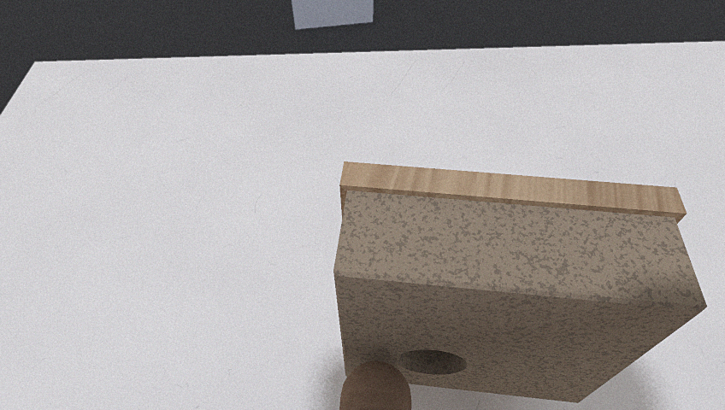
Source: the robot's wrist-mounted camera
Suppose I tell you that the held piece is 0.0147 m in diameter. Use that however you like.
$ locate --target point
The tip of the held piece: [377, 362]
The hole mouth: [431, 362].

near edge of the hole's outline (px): [433, 350]
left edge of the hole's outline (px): [396, 359]
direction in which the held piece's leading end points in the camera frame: [0.07, -0.82, 0.56]
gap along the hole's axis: 1.2 mm
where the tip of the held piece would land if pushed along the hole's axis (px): [378, 357]
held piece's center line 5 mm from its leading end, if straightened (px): [375, 386]
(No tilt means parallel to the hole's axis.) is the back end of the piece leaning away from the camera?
yes
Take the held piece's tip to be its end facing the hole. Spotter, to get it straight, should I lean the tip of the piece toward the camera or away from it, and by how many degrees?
Away from the camera, 3°
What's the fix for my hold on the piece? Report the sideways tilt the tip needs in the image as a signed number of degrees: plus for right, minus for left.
2°
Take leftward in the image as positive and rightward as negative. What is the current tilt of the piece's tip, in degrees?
2°
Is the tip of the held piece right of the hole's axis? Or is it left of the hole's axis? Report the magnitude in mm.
left, 11.5 mm
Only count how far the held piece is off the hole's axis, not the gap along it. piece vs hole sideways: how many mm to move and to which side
11.5 mm, right
